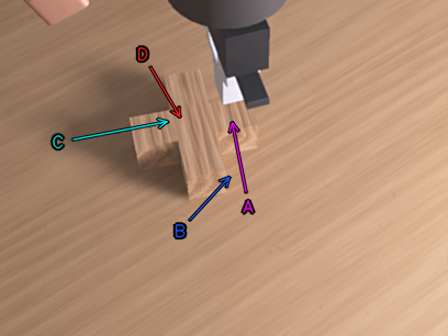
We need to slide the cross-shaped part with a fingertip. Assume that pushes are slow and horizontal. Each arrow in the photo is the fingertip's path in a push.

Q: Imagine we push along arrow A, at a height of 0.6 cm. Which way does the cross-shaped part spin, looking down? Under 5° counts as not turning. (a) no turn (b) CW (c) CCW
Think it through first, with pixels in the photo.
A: The push goes from (246, 192) to (232, 122).
In the photo, it goes mostly up.
The center of mass is at (194, 133). Projected to the push's height, it's at (195, 139).
The push's line passes right of the center of mass.
Pushing up, right of the center of mass, turns it counterclockwise.
Answer: c
